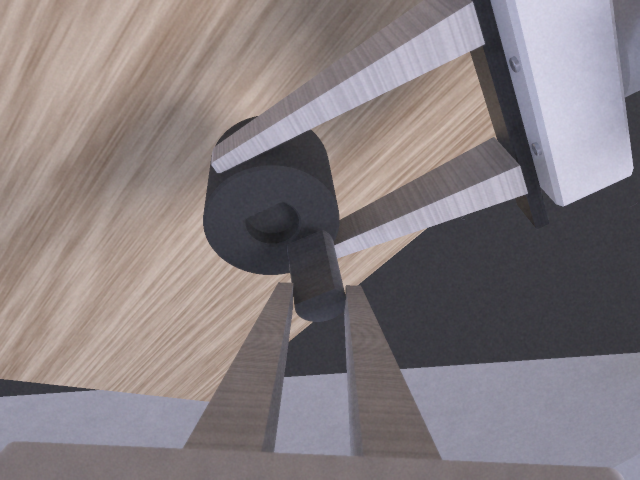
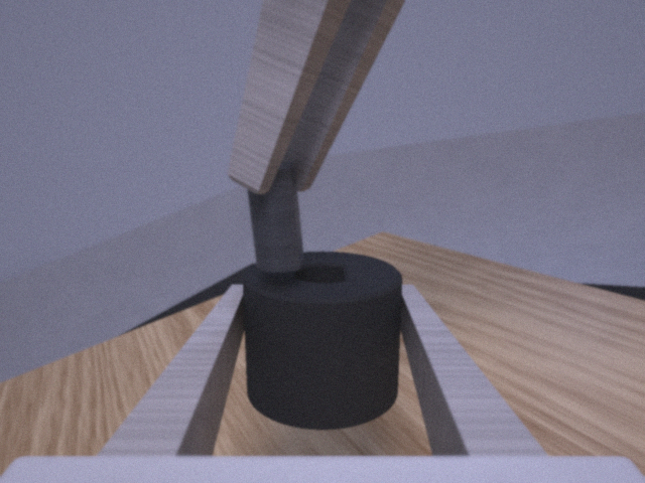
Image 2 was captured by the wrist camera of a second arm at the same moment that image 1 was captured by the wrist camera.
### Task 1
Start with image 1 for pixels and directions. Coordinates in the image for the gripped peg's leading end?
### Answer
[310, 245]

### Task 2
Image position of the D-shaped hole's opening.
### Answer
[272, 224]

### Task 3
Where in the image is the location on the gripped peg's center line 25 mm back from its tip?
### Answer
[319, 296]

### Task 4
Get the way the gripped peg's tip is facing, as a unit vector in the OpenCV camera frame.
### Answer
[-0.14, -0.67, 0.73]

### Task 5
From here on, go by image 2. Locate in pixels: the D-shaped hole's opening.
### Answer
[324, 272]

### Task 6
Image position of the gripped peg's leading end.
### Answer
[285, 262]

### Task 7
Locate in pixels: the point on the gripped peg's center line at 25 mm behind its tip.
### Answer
[276, 179]

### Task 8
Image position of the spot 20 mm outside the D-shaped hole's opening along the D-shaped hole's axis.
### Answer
[324, 210]

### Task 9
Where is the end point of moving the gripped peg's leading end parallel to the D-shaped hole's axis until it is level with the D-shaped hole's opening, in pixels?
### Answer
[286, 281]

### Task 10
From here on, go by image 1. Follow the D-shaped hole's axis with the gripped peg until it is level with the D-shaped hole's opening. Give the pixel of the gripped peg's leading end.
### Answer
[309, 236]

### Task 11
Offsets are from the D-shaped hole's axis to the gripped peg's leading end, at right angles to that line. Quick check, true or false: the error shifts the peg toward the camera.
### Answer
False

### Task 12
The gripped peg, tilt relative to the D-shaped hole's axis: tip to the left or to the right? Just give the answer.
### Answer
Left

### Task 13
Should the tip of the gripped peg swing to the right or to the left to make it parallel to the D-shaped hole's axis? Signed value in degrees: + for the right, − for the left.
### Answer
3

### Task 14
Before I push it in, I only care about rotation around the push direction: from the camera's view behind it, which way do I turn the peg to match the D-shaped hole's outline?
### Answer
Counterclockwise

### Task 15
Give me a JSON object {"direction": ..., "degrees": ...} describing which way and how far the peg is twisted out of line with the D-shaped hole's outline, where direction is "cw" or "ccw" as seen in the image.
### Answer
{"direction": "cw", "degrees": 2}

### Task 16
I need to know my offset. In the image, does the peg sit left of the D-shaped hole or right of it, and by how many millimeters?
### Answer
Right of it, 13.2 mm

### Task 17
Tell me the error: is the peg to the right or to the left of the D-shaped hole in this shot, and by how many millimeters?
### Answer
To the right, 13.2 millimeters

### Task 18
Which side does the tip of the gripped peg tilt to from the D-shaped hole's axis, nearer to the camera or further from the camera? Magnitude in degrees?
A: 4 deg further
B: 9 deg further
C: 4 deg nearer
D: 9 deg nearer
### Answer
C
